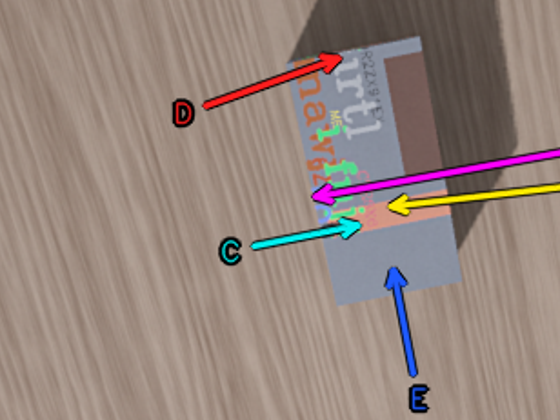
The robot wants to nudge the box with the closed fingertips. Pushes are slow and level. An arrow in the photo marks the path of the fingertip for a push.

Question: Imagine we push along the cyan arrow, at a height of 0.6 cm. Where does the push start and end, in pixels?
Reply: From (254, 246) to (357, 225)

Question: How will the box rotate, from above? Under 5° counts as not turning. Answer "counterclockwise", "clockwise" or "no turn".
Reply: counterclockwise
